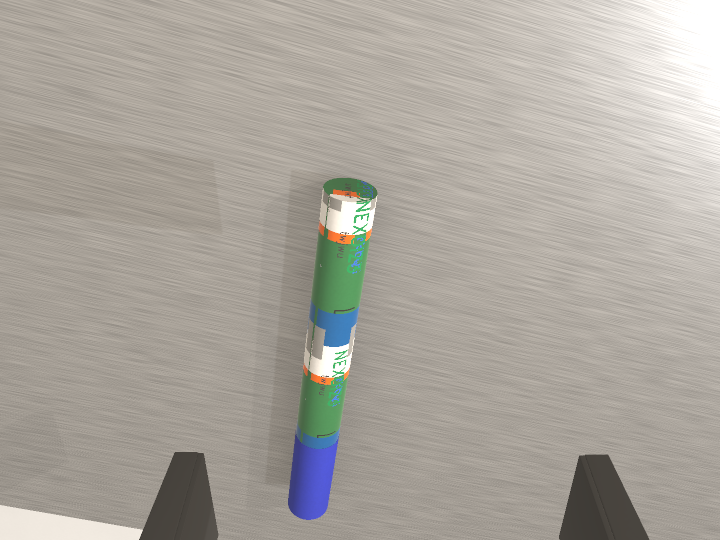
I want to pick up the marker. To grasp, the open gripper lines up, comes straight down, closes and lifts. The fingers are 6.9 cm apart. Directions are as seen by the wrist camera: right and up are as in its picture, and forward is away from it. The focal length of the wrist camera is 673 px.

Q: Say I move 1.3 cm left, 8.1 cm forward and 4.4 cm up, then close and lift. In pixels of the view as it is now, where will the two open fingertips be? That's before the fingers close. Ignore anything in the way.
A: (227, 268) and (447, 269)

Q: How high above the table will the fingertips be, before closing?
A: 0.8 cm

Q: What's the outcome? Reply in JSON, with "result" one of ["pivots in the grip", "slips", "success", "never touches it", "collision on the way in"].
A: {"result": "success"}
